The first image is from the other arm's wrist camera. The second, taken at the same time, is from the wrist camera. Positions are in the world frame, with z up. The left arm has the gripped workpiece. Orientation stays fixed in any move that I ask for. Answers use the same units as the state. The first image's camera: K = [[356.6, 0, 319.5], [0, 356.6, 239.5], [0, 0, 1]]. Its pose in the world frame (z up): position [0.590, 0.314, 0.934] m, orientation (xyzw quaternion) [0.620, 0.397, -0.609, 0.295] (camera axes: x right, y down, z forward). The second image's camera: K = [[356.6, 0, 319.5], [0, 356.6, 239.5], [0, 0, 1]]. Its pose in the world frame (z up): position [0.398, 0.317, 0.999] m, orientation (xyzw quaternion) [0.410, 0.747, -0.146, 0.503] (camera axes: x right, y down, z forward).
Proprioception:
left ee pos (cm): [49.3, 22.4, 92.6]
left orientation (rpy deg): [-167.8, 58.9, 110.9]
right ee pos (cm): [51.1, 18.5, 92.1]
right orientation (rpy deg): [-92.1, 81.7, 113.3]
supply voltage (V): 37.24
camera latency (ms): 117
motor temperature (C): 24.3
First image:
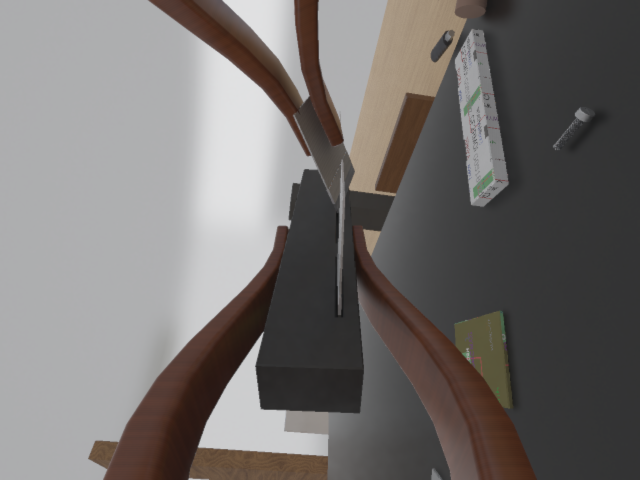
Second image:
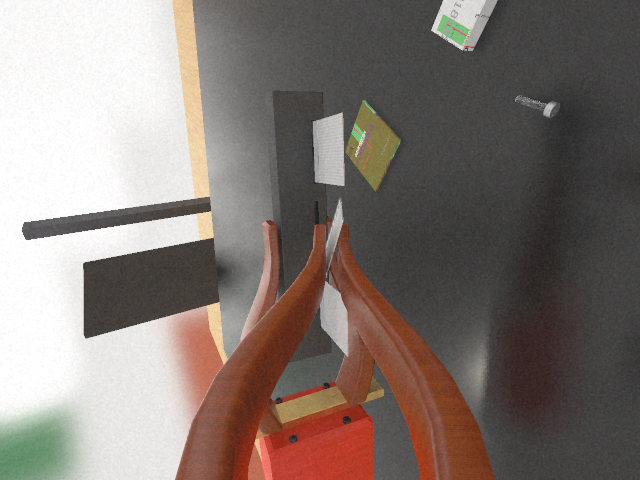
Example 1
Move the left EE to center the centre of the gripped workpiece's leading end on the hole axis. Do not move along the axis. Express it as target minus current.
[0.4, 0.2, 0.3]
